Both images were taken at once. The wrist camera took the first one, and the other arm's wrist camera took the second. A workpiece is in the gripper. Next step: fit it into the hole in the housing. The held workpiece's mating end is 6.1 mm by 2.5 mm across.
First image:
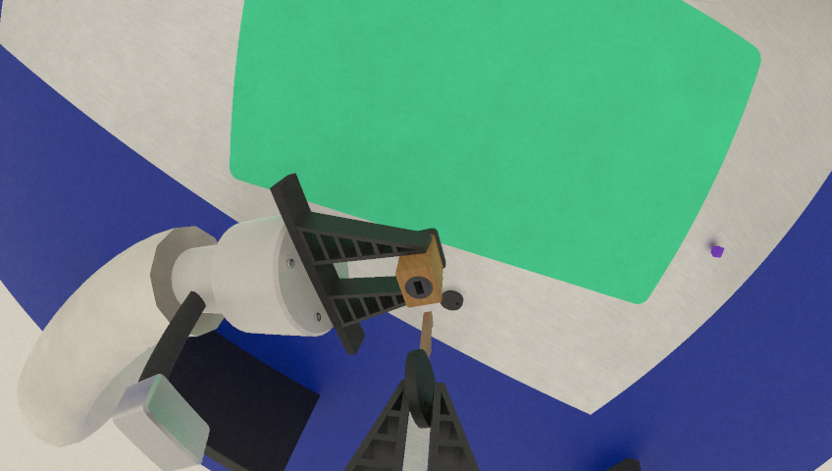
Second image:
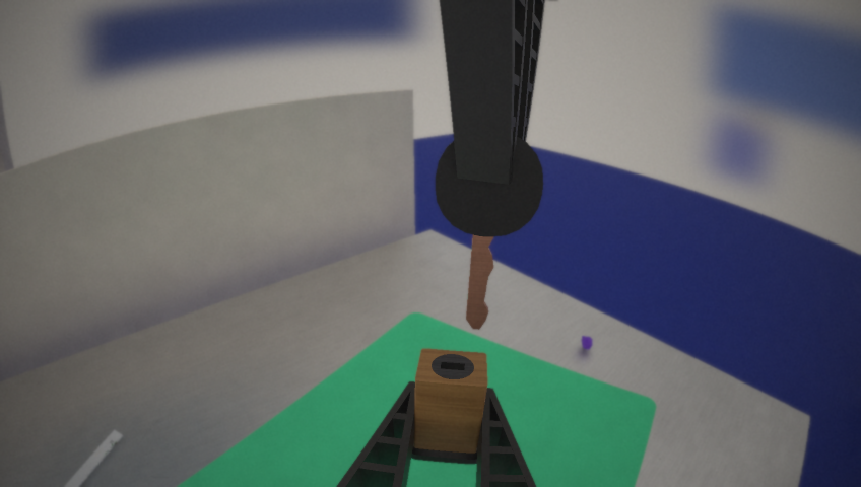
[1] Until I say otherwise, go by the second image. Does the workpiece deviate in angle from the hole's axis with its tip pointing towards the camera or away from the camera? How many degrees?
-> 0 degrees

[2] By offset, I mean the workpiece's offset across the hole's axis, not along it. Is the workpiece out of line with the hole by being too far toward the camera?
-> No

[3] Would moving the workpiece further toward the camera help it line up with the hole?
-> Yes

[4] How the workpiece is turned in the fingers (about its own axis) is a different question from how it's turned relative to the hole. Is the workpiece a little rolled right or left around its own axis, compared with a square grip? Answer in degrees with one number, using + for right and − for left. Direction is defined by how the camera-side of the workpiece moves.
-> 19
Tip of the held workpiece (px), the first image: [428, 313]
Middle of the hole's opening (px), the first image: [418, 287]
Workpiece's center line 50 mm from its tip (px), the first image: [420, 413]
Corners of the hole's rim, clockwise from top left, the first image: [413, 282], [420, 280], [424, 293], [417, 294]
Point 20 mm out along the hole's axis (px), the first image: [415, 318]
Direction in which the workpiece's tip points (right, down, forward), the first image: [0.08, -0.47, 0.88]
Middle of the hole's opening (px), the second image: [452, 366]
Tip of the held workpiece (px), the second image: [476, 327]
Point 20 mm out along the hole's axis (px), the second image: [457, 304]
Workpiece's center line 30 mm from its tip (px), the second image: [486, 221]
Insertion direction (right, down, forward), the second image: [-0.04, 0.94, 0.33]
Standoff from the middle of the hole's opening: 11 mm
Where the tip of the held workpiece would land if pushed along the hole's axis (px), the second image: [472, 360]
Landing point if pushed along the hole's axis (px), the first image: [430, 296]
